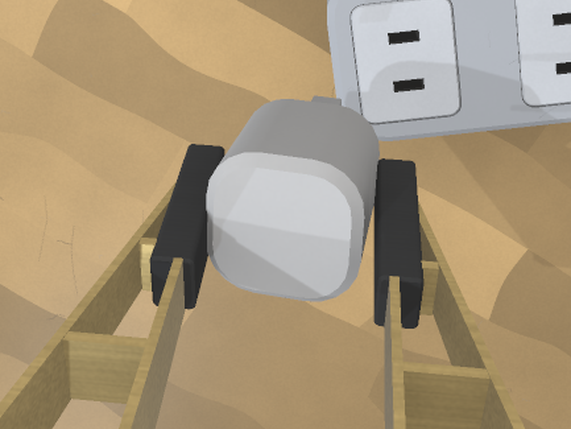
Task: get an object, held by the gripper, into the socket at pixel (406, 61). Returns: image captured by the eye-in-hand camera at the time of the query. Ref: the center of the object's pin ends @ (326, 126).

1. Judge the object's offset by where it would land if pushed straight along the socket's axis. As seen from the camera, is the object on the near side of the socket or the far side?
far
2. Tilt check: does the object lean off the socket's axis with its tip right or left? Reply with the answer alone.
Right
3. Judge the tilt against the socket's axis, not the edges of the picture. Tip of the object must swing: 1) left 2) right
1
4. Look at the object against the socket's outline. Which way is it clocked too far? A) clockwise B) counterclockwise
A
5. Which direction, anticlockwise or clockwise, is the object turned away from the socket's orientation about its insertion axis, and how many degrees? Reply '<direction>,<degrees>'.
clockwise,10
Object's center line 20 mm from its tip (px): (309, 164)
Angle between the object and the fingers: 14°
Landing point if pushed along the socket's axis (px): (326, 89)
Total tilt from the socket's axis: 9°
